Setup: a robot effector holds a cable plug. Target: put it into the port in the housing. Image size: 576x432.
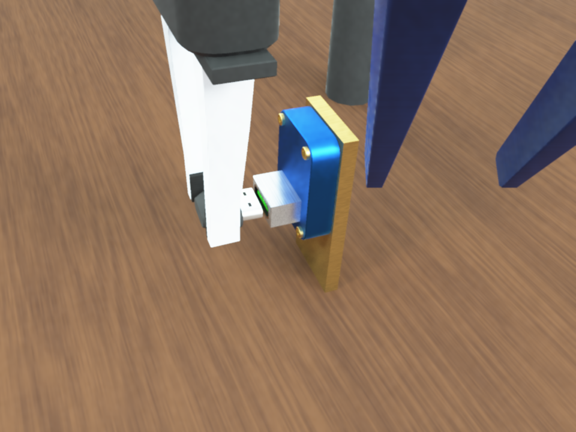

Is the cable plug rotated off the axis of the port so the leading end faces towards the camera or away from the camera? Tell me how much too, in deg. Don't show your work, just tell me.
1 degree towards
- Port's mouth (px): (261, 201)
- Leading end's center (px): (256, 202)
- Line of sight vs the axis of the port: 75 degrees
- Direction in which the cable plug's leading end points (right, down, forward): [0.94, -0.17, 0.29]
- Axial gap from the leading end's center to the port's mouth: 2.5 mm
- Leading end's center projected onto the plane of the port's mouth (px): (261, 201)
